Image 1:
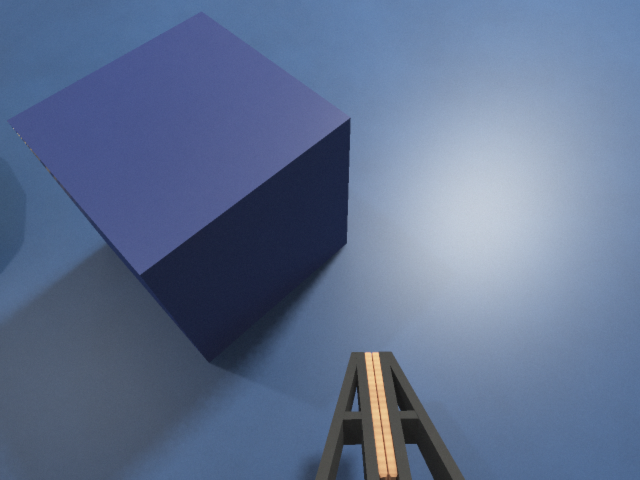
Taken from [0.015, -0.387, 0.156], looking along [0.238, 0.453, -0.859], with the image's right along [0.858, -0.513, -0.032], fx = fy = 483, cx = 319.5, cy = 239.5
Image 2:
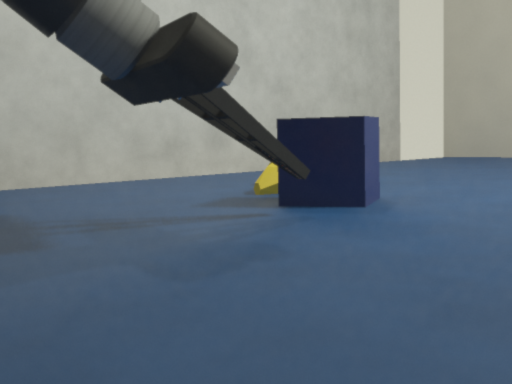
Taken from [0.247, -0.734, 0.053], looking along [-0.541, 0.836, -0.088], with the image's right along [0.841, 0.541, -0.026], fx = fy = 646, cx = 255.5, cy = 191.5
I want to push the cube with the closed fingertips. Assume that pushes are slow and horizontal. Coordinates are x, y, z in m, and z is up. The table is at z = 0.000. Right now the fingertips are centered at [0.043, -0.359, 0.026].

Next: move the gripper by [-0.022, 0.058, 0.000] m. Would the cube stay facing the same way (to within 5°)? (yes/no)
no

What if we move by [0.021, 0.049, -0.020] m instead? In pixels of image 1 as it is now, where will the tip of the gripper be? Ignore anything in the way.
[339, 234]

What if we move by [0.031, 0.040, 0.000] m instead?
[382, 208]
